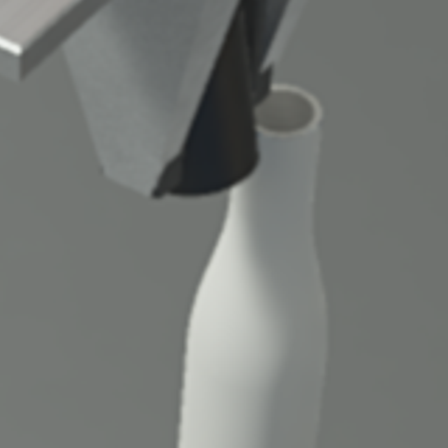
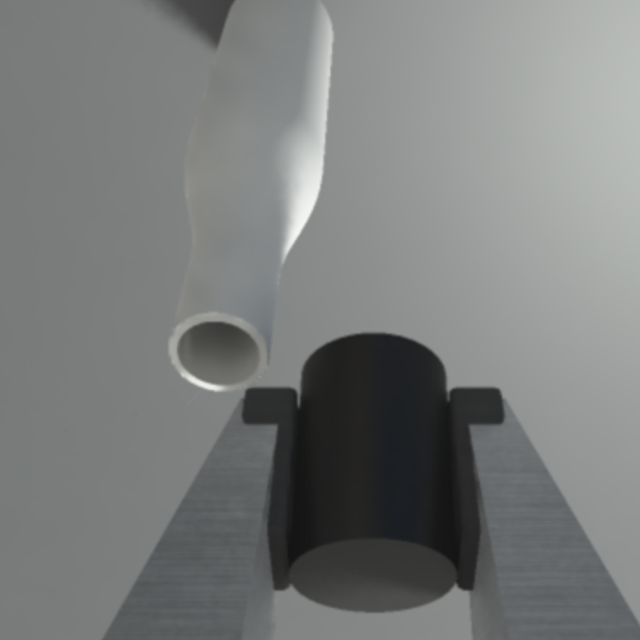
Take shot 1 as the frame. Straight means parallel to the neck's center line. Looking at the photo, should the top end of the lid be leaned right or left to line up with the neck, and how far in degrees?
Right, 10°

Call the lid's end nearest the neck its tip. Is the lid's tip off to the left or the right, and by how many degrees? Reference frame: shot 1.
The right, 10°

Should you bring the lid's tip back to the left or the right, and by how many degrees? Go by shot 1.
The left, 10°

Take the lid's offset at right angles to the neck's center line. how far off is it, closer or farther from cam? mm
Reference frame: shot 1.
closer, 16 mm

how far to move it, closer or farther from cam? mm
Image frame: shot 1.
farther, 16 mm

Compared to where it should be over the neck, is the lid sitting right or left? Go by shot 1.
left

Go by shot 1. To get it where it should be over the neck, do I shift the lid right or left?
right

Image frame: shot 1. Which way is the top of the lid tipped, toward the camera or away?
away
